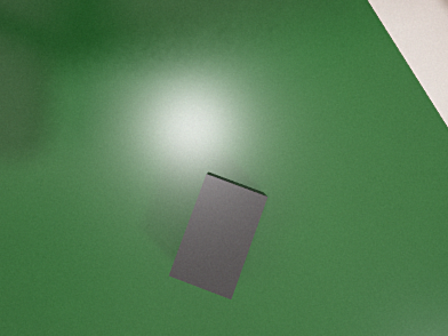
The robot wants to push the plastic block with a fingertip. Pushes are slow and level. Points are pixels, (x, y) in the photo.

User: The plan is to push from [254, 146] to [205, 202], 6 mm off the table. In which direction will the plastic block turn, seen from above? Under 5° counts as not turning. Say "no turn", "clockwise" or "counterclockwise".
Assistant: counterclockwise
